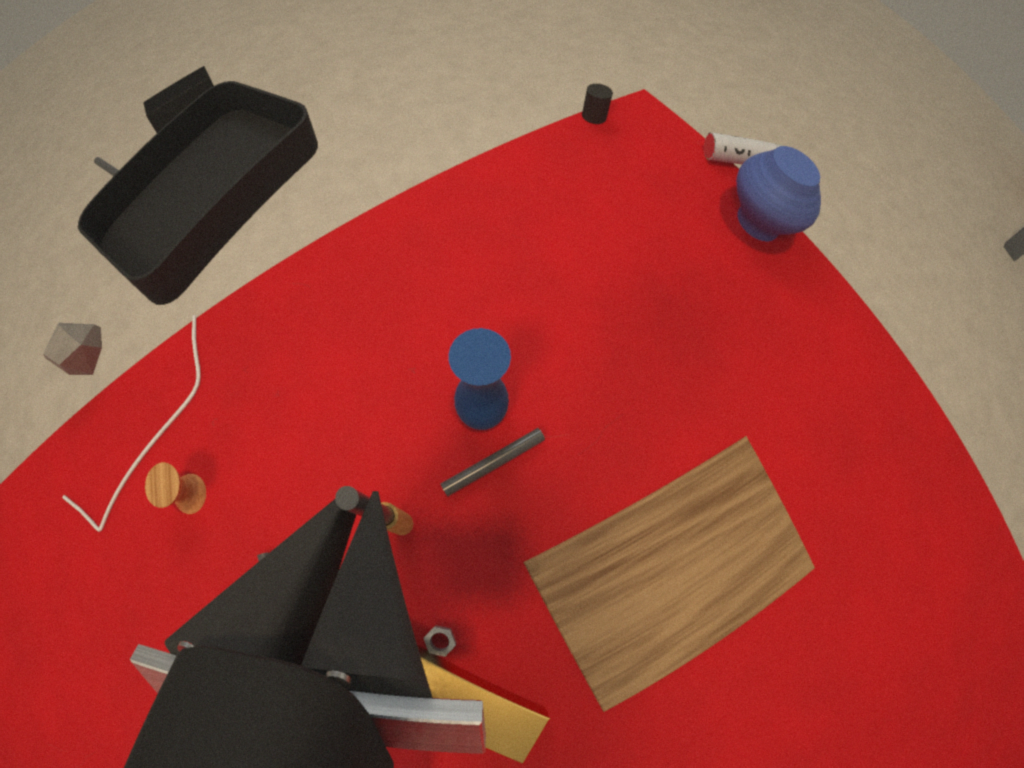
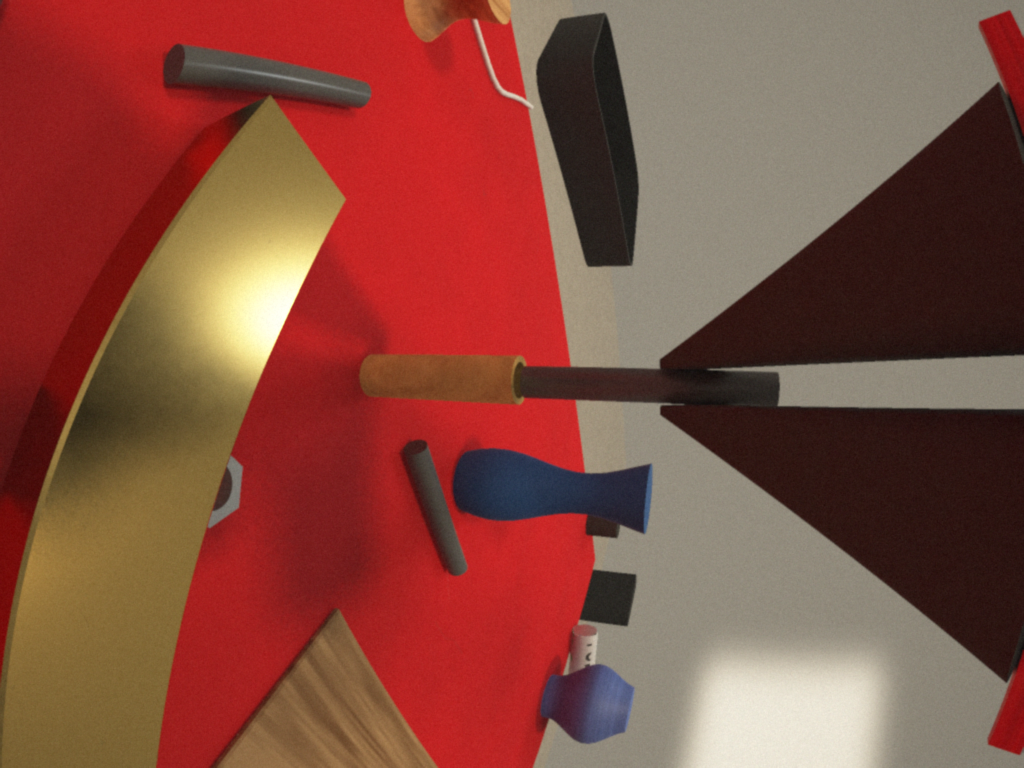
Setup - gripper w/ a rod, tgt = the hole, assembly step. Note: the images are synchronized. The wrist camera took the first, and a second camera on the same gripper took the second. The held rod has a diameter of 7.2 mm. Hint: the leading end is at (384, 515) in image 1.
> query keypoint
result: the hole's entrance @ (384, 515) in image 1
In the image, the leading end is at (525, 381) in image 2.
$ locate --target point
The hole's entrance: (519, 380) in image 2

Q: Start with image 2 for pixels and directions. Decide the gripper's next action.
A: It's lined up and straight, so guide it straight in.
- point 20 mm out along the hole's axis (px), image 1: (373, 510)
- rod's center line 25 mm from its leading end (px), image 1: (370, 508)
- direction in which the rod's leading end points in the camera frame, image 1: [-0.04, 0.35, 0.94]
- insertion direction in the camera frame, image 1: [-0.04, 0.35, 0.94]
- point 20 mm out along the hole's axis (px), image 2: (608, 383)
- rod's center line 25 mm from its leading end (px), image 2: (637, 385)
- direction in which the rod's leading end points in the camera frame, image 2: [-0.93, -0.03, 0.36]
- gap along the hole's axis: 1.4 mm
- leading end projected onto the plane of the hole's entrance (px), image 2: (519, 381)
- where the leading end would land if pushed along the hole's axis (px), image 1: (385, 515)
